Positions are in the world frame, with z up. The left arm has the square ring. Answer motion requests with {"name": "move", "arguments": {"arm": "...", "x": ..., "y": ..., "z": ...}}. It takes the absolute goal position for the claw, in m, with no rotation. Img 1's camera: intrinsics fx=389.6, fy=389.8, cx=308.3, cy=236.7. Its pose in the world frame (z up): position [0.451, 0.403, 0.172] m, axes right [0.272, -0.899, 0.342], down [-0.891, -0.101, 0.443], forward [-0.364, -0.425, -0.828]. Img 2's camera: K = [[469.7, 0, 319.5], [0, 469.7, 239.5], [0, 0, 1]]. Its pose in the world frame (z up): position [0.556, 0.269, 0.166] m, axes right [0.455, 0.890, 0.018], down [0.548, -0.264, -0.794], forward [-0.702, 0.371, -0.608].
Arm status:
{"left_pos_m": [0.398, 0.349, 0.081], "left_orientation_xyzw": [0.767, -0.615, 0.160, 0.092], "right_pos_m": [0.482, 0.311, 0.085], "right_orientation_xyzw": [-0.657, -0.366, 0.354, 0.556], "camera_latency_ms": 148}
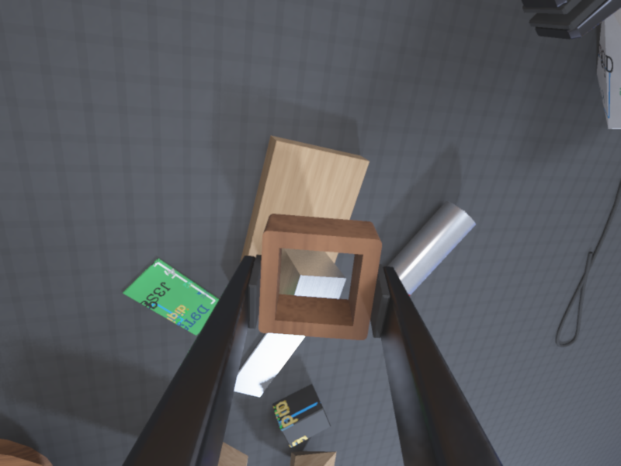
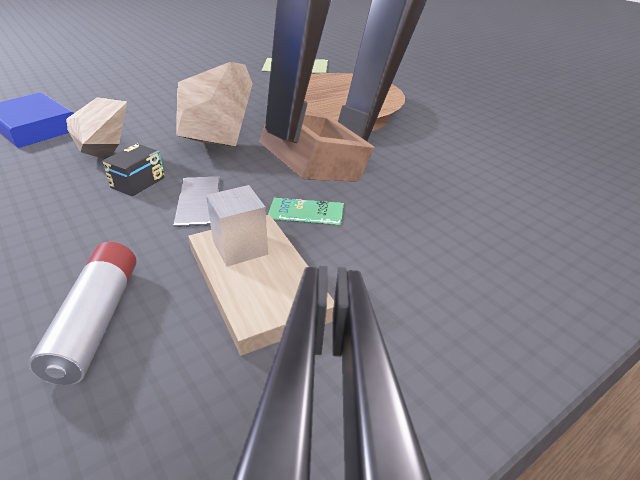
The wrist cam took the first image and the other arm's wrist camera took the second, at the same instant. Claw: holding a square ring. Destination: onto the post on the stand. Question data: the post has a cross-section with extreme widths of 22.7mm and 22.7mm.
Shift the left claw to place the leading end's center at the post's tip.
{"name": "move", "arguments": {"arm": "left", "x": 0.364, "y": 0.325, "z": 0.048}}

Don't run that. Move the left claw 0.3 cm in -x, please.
{"name": "move", "arguments": {"arm": "left", "x": 0.395, "y": 0.349, "z": 0.081}}
